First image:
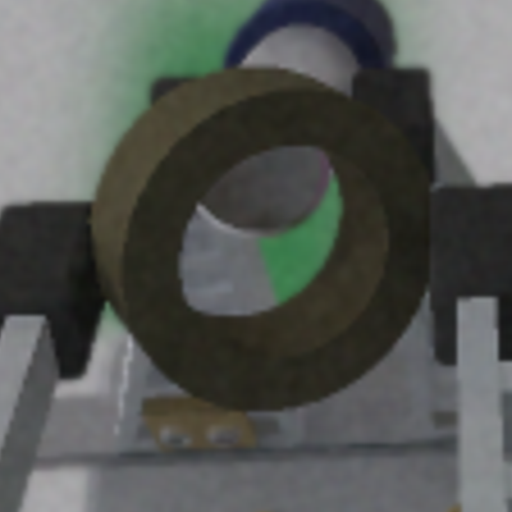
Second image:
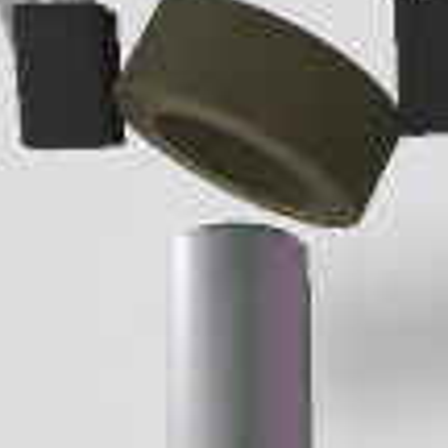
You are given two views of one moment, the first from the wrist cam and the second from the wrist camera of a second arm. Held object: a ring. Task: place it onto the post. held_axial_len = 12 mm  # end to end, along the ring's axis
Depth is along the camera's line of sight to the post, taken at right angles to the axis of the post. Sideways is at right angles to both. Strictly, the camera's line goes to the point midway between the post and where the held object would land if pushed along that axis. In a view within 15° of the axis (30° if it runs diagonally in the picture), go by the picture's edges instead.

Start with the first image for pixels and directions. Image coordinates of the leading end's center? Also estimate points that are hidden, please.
(245, 218)
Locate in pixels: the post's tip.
(254, 168)
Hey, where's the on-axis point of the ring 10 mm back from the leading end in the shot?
(281, 248)
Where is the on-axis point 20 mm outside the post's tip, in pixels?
(223, 222)
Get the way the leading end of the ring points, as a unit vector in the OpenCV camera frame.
[-0.46, -0.18, 0.87]
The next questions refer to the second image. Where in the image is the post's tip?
(238, 244)
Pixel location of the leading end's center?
(235, 161)
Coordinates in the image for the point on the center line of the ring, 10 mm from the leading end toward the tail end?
(275, 83)
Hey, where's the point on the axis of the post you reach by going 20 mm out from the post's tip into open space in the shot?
(238, 76)
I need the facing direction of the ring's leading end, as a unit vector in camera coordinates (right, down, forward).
[-0.42, 0.89, -0.18]
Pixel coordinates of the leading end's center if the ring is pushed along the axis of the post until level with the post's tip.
(235, 235)
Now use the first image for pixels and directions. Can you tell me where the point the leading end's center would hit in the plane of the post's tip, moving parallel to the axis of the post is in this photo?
(256, 195)
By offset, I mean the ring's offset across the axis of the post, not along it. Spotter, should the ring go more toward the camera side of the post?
Yes
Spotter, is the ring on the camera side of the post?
No
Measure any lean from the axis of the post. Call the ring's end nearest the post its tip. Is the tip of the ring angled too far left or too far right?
Too far left
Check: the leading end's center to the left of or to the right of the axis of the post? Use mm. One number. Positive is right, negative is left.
2
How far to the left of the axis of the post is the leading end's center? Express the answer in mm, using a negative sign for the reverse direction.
-2
